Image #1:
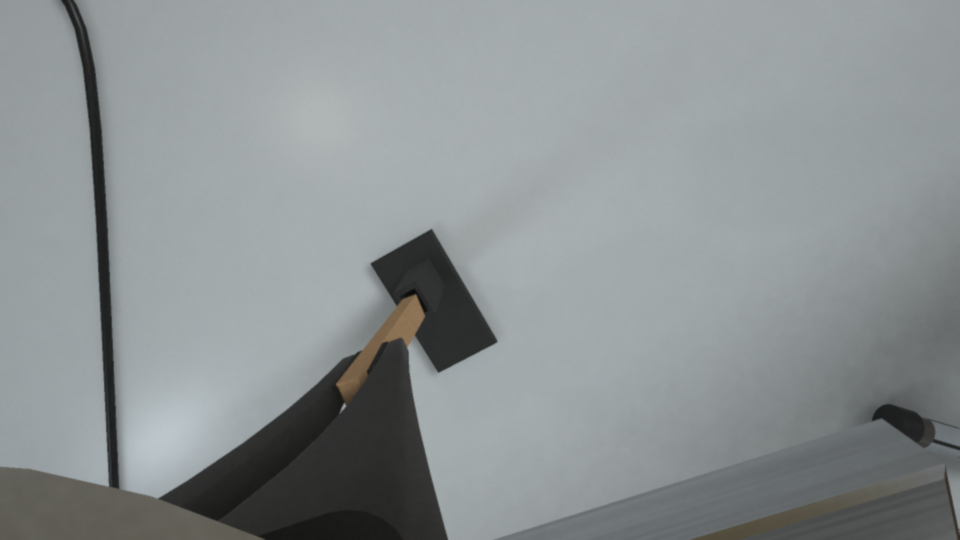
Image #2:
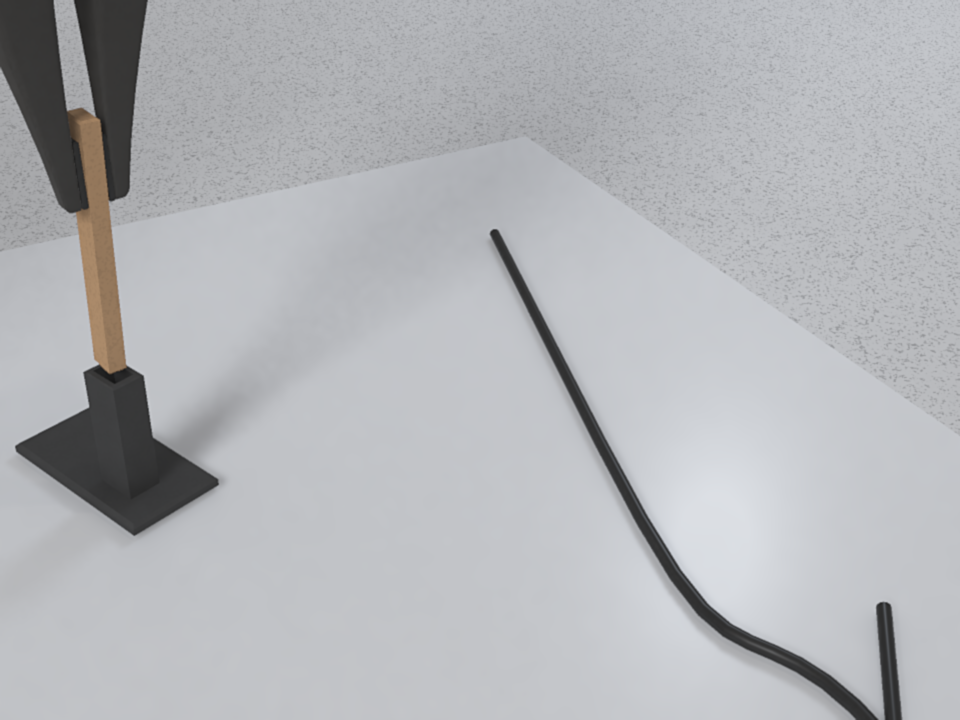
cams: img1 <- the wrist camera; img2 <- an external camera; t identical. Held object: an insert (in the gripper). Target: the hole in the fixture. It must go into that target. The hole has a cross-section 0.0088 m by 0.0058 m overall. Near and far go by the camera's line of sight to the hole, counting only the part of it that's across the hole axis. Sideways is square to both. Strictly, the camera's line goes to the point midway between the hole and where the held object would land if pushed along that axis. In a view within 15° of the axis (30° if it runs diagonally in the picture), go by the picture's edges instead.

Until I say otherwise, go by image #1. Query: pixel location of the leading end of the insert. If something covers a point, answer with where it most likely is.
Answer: (414, 307)
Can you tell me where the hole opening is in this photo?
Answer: (413, 303)
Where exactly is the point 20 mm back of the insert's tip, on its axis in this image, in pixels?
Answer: (401, 326)
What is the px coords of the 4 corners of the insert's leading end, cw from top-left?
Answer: (404, 299), (415, 296), (423, 314), (412, 318)
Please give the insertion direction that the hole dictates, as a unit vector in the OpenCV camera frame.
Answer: [0.02, -0.24, 0.97]
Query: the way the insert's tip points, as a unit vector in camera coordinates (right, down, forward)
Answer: [0.06, -0.21, 0.98]
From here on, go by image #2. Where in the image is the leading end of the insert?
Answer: (110, 365)
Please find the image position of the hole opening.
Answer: (113, 372)
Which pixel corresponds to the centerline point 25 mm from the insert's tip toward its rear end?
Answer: (100, 278)
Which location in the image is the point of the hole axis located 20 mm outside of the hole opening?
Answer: (102, 303)
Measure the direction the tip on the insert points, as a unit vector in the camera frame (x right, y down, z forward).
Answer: [-0.07, 0.82, 0.56]
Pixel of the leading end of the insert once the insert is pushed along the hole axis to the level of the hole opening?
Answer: (111, 371)
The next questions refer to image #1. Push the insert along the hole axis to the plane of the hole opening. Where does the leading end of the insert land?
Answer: (414, 305)
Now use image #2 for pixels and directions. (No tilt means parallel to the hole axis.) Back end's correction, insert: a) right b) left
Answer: b
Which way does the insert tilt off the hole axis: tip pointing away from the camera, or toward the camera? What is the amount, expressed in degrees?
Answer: 2 degrees away
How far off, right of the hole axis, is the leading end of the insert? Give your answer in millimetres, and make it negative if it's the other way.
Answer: -0.3
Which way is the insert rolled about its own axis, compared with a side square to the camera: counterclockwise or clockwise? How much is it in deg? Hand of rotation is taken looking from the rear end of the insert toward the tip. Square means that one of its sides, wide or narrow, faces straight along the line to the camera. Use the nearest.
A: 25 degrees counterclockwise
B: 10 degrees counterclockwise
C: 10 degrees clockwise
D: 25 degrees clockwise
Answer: A
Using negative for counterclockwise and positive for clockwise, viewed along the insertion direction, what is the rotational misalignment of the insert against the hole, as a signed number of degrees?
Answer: +8°
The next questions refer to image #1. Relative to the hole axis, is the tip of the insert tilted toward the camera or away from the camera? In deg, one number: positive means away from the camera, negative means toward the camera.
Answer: 1
